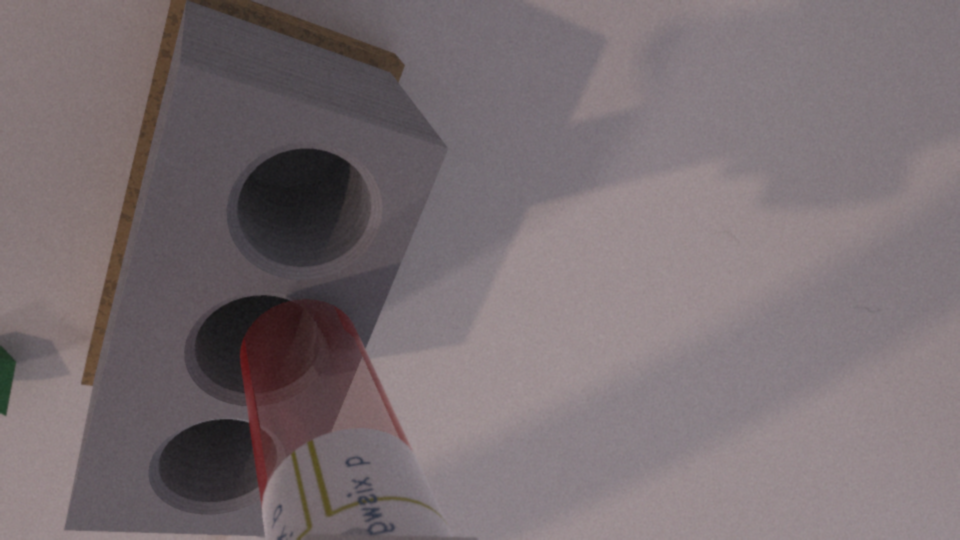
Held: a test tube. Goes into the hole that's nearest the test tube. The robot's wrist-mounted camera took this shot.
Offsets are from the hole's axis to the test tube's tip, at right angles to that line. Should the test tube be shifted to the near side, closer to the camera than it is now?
No

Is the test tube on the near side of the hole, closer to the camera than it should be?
Yes

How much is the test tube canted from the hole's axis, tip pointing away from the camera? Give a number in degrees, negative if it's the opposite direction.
7

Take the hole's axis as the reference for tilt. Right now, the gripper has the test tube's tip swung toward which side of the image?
Left

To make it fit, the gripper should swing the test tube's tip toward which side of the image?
Right

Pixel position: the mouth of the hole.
x=259, y=351

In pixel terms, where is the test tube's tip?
x=300, y=349

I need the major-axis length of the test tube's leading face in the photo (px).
108 px

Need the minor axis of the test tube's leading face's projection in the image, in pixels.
90 px

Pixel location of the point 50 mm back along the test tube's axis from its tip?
x=348, y=506

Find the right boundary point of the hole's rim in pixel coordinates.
x=321, y=341

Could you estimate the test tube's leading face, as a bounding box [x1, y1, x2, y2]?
[246, 302, 352, 395]

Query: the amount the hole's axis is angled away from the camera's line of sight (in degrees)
36°

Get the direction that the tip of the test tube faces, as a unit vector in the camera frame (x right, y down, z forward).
[-0.36, -0.38, 0.85]

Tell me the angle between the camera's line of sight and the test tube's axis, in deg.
30°

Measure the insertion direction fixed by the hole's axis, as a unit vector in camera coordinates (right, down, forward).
[-0.31, -0.50, 0.81]

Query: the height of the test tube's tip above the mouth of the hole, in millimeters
4.5 mm

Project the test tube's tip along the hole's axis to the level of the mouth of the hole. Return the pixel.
x=298, y=337
